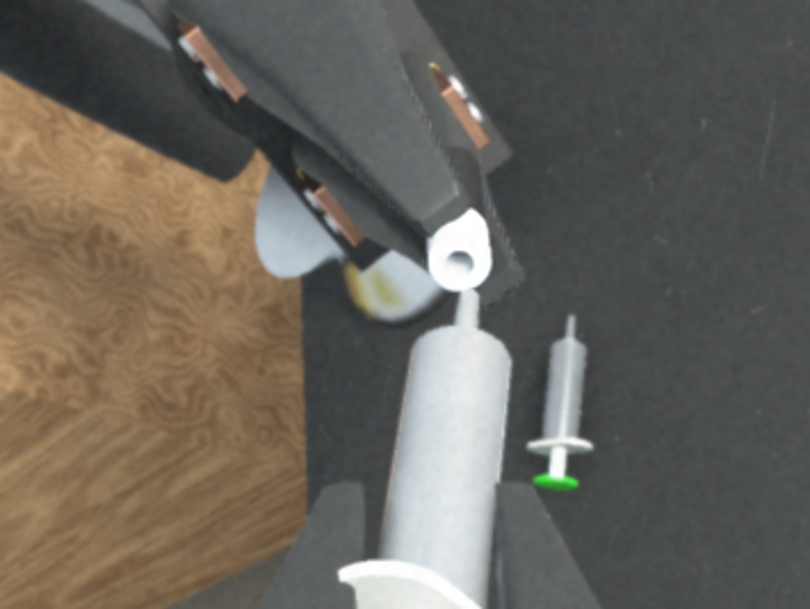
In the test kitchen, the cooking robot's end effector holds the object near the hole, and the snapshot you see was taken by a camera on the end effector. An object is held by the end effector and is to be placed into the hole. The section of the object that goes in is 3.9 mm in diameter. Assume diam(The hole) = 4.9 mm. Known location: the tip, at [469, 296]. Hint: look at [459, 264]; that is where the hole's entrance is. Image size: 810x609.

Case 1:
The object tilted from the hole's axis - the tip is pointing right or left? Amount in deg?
Right, 8°

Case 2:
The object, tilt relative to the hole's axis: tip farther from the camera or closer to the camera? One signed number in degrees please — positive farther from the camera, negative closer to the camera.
-19

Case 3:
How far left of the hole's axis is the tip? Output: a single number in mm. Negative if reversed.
-1

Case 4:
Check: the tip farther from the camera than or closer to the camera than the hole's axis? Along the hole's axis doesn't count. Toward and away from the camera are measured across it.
Farther

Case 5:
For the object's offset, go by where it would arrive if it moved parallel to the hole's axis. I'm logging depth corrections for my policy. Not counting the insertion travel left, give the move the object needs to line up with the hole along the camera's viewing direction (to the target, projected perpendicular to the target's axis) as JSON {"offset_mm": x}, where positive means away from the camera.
{"offset_mm": -4}
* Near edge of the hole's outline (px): [458, 249]
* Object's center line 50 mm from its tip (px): [431, 578]
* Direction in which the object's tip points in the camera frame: [0.10, -0.79, 0.61]
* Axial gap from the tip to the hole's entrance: 4 mm
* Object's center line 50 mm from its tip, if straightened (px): [482, 488]
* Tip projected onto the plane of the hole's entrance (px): [468, 285]
